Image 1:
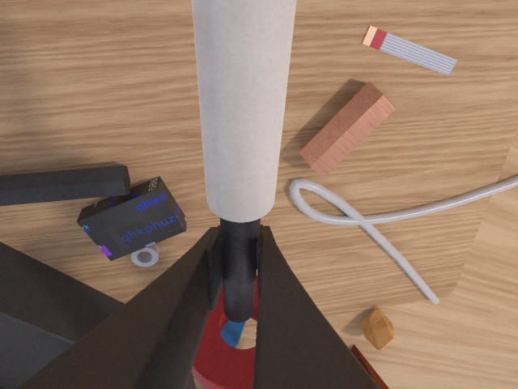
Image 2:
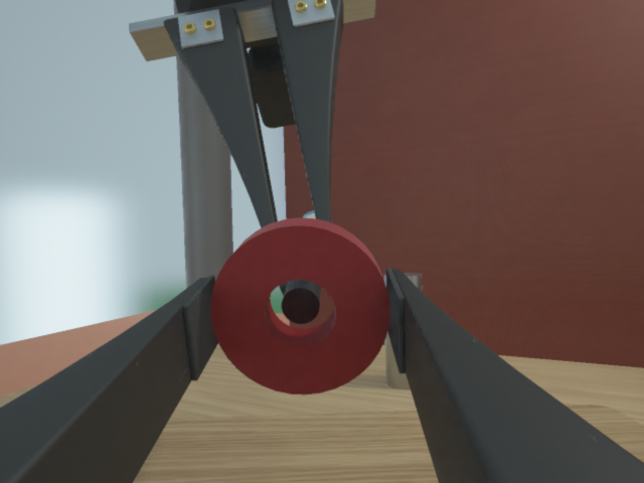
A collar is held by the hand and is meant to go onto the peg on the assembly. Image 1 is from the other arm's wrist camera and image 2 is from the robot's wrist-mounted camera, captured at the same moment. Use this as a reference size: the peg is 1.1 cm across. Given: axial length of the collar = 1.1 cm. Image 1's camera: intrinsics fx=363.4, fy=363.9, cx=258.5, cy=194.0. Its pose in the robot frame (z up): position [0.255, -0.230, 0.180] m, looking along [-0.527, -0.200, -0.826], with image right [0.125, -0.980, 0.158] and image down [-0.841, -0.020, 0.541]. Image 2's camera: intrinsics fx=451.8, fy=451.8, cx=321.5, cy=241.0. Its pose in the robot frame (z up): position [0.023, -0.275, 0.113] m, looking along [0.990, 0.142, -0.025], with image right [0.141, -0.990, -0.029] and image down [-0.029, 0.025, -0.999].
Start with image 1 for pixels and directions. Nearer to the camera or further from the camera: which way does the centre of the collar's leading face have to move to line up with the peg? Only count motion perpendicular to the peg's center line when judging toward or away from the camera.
further
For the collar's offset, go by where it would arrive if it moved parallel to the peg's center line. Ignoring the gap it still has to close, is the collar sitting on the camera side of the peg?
Yes
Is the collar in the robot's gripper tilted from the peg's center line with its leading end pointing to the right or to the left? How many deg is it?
0 deg
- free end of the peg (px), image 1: (238, 308)
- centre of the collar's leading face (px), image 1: (243, 324)
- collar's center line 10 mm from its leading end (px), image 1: (242, 336)
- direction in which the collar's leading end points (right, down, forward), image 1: [0.05, -0.71, -0.70]
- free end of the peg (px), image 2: (300, 306)
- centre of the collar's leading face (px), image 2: (303, 298)
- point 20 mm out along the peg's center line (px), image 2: (294, 336)
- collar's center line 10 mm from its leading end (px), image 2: (300, 312)
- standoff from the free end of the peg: 4.8 mm
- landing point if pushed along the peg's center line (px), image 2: (304, 292)
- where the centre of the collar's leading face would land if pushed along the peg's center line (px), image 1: (243, 318)
